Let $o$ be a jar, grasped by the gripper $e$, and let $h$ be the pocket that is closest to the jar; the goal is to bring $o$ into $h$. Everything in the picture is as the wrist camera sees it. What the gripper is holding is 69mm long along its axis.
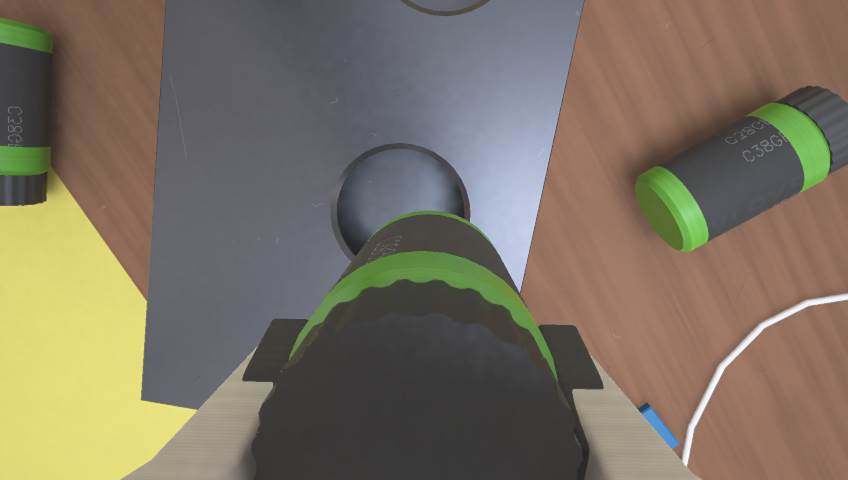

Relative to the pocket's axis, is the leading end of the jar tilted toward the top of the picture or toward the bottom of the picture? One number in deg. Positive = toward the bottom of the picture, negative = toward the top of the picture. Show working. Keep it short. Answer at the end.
Leading end at (429, 283)
50 mm back along its center line: (421, 380)
If it were straight, that would be at (423, 382)
The difference has a component of 2.0 px toward the top of the picture
At about 6.59 px/mm, that's 2.0 / 6.59 = 0.3 mm
Its tail end leans asin(0.3 / 50) = 0° that way
Final answer: 0
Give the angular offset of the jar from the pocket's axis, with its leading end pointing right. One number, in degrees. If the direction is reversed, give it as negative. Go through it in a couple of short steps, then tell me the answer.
Leading end at (429, 283)
50 mm back along its center line: (421, 380)
If it were straight, that would be at (423, 382)
The difference has a component of 1.4 px left
At about 7.12 px/mm, that's 1.4 / 7.12 = 0.2 mm
Its tail end leans asin(0.2 / 50) = 0° that way
Final answer: 0
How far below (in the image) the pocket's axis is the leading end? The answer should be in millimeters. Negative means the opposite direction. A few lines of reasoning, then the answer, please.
Leading end at (429, 283), pocket at (400, 214)
Gap along the axis ≈ 50.6 mm
Pushed straight in, it lands at (431, 241)
Its miss has a component of 26.7 px toward the bottom of the picture
Scale that way ≈ 2.92 px/mm
Offset = 26.7 / 2.92 = 9.1 mm
Final answer: 9.1
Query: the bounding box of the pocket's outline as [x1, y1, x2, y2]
[335, 148, 464, 276]
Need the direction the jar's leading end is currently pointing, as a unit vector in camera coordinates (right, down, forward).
[0.03, -0.19, 0.98]
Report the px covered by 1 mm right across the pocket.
3.0
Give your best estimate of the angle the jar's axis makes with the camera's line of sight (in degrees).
16°
